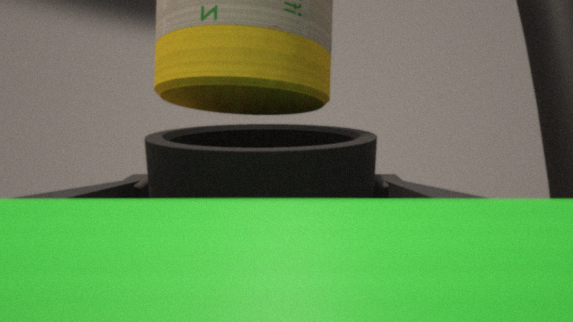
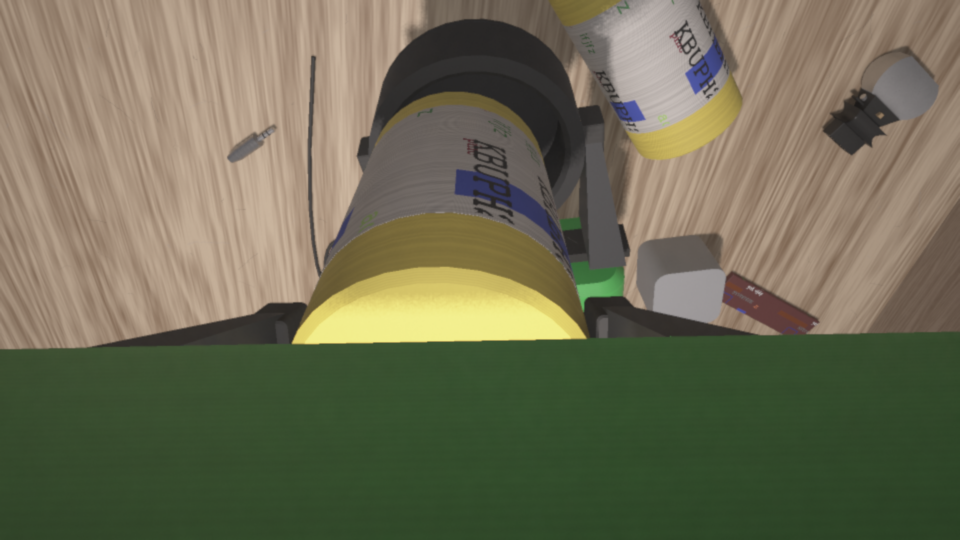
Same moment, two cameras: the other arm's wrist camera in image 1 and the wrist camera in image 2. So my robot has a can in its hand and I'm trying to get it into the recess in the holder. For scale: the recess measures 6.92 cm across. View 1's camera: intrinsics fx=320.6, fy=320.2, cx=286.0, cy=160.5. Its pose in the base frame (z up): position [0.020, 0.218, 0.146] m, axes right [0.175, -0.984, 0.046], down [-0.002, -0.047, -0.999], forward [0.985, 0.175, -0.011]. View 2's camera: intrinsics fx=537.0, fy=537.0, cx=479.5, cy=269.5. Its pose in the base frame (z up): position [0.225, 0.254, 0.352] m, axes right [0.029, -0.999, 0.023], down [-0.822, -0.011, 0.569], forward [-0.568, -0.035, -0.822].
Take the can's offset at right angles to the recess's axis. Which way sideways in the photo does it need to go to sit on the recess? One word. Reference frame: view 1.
right
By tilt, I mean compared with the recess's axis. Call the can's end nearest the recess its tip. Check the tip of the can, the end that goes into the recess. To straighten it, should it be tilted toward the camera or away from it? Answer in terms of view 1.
Away from it
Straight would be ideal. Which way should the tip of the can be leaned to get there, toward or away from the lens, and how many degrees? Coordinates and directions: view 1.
Away from the lens, 11.1°
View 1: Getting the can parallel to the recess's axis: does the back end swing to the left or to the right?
left
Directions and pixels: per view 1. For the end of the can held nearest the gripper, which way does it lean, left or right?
right
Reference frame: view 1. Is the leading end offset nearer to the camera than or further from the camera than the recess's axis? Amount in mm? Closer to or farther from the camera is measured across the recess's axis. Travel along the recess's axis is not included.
further, 2.3 mm
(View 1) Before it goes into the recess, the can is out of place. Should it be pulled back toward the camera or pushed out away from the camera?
Pulled back
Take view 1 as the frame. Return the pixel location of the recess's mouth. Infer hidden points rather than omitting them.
(263, 133)
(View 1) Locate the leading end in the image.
(244, 103)
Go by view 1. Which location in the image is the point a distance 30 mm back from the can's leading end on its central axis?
(247, 25)
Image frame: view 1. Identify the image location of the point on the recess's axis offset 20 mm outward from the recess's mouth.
(263, 79)
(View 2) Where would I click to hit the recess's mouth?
(477, 161)
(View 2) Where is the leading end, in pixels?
(457, 176)
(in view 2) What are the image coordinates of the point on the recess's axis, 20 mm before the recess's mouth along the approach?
(477, 192)
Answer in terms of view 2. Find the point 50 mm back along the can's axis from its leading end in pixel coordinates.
(453, 246)
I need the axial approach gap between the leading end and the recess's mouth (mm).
11.1 mm
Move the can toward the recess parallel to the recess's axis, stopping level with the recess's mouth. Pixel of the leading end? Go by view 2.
(458, 160)
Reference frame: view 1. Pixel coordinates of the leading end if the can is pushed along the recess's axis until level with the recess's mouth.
(245, 132)
